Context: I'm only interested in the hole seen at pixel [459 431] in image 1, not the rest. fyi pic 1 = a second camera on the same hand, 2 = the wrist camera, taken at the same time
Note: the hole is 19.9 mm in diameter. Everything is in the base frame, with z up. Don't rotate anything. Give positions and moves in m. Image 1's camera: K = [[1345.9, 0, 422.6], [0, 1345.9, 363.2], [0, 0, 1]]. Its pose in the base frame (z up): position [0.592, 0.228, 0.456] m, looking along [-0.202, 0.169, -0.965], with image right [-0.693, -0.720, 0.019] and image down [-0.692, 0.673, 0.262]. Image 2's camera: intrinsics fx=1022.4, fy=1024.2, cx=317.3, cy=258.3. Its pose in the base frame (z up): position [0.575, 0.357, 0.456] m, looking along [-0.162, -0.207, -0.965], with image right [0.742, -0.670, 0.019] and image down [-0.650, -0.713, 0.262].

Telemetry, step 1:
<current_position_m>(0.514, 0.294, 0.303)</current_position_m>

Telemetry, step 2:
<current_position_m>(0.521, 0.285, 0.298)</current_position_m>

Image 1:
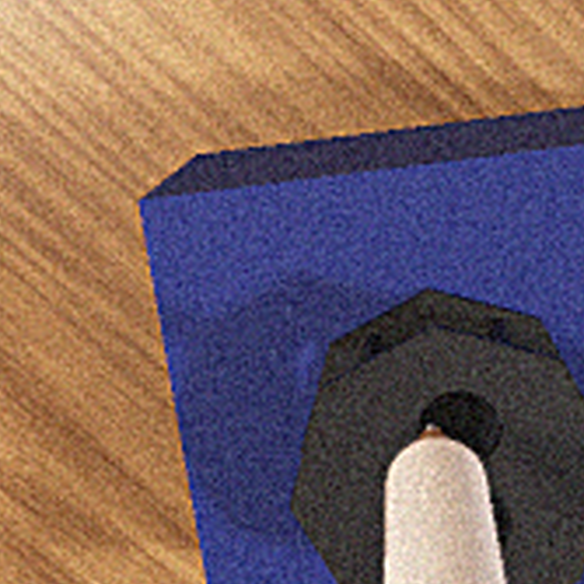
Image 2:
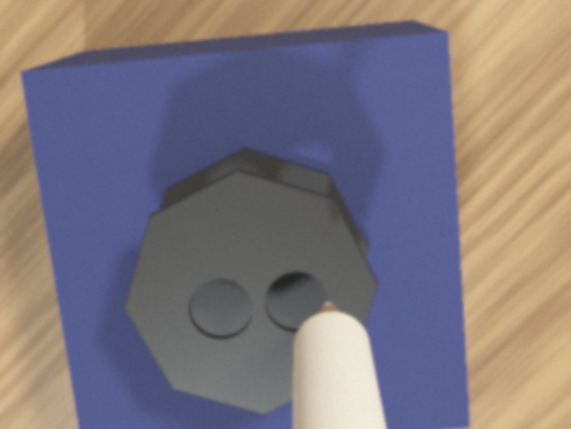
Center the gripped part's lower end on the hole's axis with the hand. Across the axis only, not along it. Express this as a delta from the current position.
(-0.011, 0.001, 0.000)
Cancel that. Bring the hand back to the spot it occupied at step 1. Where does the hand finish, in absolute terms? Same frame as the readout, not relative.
(0.514, 0.294, 0.303)
